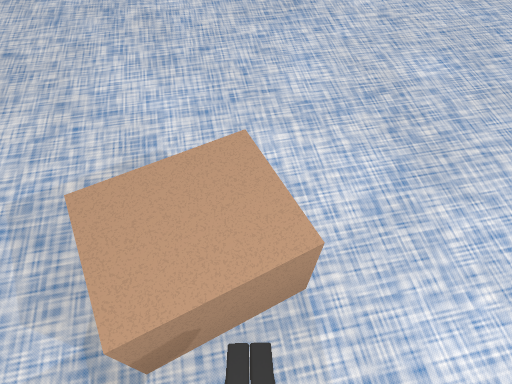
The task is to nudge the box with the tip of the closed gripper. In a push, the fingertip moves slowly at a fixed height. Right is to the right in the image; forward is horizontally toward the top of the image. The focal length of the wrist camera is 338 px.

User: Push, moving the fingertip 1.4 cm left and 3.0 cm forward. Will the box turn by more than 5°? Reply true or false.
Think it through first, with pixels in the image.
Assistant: The push goes from (249, 358) to (211, 265).
In the image, it goes mostly up.
The center of mass is at (197, 247). Projected to the push's height, it's at (192, 227).
The push's line passes through the center of mass.
Pushing up, through the center of mass, slides it with almost no turn.
Answer: false

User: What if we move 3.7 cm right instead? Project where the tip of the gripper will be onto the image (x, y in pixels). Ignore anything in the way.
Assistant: (368, 358)

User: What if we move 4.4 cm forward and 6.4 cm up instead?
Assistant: (250, 101)

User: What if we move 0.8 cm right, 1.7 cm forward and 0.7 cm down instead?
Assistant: (271, 309)

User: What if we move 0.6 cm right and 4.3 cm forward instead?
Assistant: (265, 235)

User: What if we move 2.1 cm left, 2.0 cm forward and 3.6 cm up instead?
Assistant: (169, 249)
